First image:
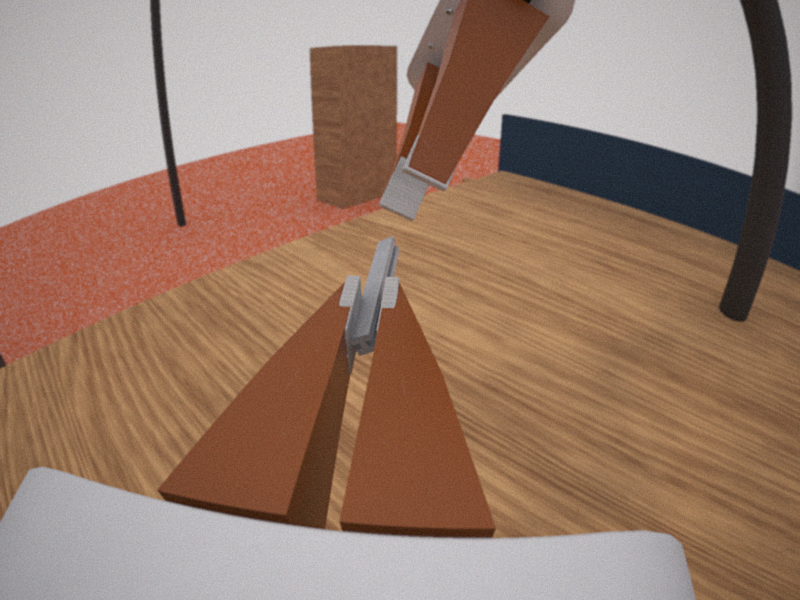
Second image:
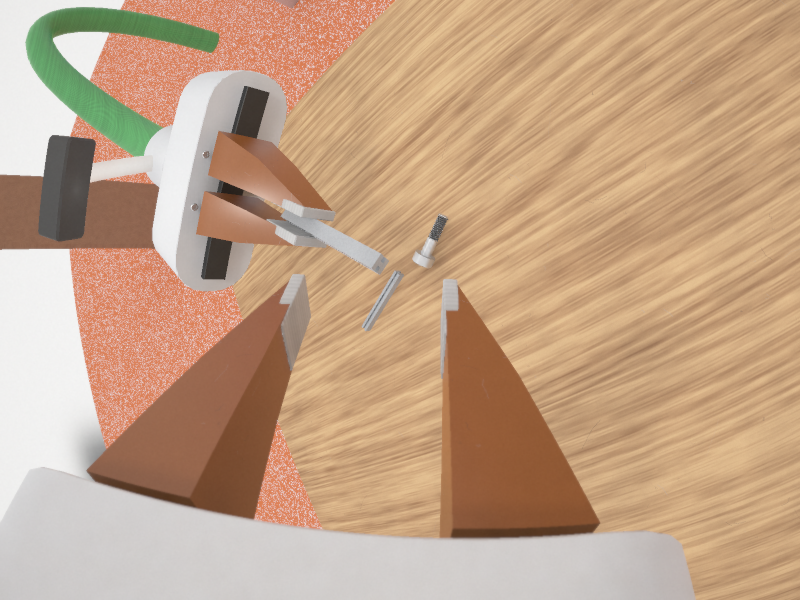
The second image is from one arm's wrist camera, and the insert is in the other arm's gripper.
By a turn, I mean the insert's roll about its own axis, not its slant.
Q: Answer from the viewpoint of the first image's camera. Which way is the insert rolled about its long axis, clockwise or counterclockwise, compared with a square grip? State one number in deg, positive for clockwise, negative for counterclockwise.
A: -25
